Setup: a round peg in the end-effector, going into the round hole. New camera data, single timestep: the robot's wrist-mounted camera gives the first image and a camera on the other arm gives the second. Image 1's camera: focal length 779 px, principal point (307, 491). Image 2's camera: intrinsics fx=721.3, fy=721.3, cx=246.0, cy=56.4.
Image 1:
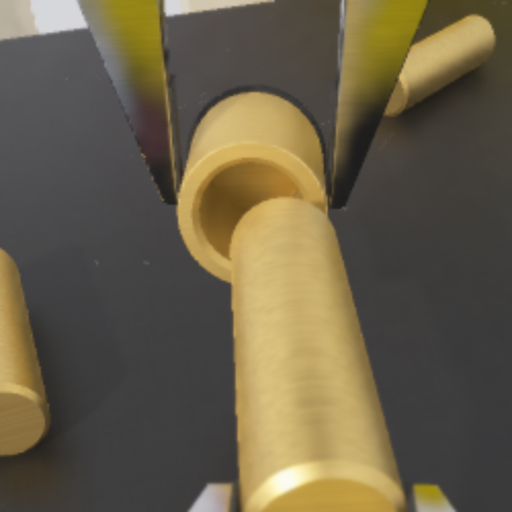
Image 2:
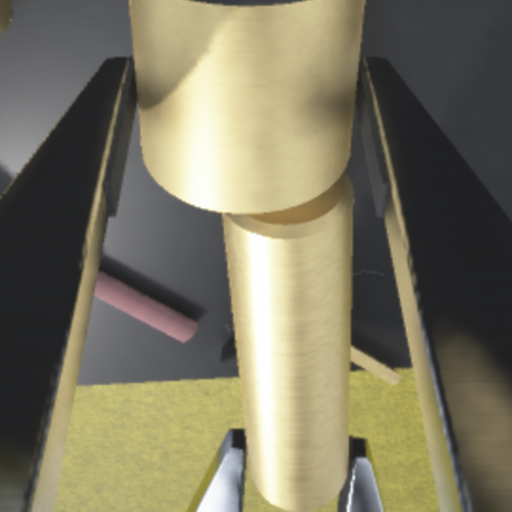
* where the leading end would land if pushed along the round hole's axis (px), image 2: (288, 137)

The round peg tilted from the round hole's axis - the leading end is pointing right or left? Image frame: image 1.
left

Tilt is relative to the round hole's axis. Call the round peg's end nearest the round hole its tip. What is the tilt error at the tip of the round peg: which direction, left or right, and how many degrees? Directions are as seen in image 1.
Left, 3.9°
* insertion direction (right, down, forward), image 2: [0.01, -0.86, -0.51]
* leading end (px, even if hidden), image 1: (283, 246)
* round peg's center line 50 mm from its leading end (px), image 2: (292, 333)
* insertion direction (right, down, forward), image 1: [-0.02, -0.68, 0.73]
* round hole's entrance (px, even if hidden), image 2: (246, 142)
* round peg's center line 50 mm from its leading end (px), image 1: (298, 346)
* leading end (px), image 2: (286, 183)
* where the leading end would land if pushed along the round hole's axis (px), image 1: (283, 226)

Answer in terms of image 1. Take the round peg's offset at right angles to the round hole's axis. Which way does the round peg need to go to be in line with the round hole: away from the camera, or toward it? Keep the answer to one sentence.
It needs to go toward the camera.

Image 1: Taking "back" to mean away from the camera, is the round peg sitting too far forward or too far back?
too far back
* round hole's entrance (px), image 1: (252, 219)
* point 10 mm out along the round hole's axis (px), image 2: (245, 180)

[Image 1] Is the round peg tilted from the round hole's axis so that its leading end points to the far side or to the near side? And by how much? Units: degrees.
near side, 0.1°
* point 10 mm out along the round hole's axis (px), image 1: (251, 235)
